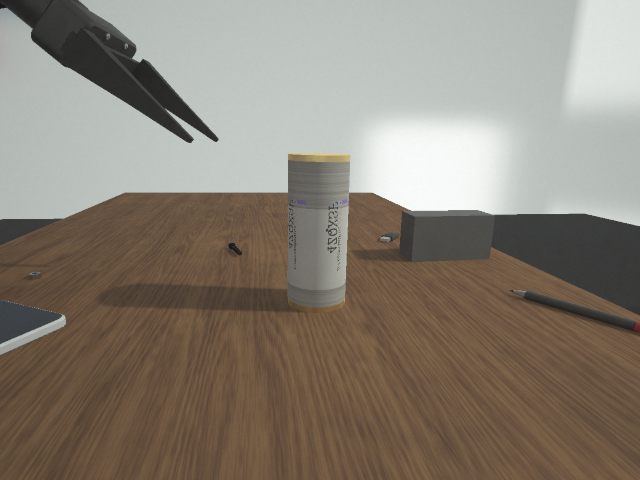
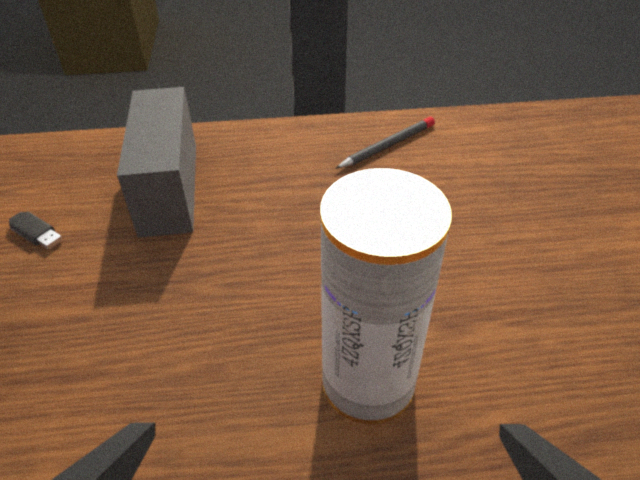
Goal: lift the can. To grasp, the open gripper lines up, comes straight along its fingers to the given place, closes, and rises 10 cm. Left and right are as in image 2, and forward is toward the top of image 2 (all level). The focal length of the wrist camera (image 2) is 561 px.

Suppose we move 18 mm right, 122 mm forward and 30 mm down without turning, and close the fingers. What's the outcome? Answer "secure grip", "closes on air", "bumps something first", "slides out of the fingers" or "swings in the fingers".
secure grip
